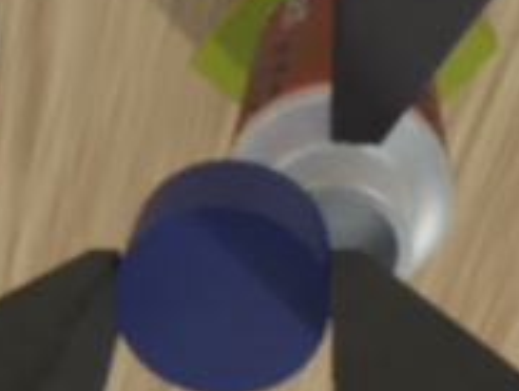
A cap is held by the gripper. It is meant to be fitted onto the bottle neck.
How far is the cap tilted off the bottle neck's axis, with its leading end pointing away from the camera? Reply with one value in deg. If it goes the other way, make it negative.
3
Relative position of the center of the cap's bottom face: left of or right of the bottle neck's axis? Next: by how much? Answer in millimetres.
14 mm left
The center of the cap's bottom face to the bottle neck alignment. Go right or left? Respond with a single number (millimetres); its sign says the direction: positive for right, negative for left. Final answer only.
14
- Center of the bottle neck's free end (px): [335, 252]
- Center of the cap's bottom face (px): [231, 249]
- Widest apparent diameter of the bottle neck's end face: 150 px
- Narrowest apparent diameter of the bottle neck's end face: 129 px
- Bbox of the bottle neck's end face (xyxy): [260, 185, 409, 315]
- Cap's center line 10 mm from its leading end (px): [225, 284]
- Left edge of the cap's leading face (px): [132, 238]
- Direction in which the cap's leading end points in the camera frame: [0.00, -0.39, 0.92]
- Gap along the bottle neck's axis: 2 mm
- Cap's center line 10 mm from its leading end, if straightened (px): [223, 288]
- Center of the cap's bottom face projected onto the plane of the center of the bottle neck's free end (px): [232, 242]
